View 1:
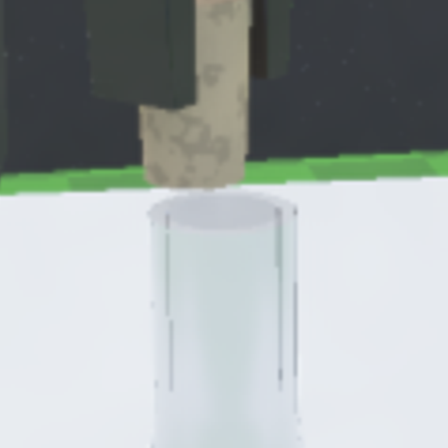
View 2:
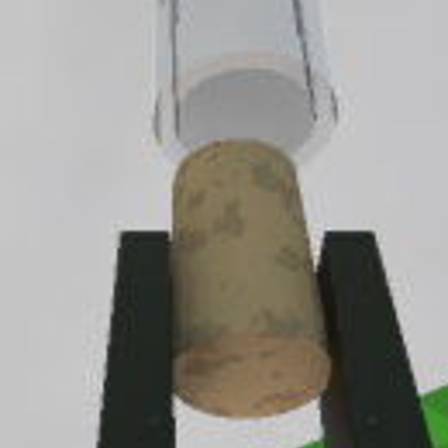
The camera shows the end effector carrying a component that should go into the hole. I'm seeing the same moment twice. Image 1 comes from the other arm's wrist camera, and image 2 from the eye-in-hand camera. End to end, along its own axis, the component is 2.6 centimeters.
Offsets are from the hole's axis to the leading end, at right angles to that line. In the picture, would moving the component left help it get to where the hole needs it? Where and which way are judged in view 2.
No
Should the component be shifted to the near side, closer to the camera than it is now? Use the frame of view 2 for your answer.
Yes
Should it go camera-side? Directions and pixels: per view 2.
Yes.
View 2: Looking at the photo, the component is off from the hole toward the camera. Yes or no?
No
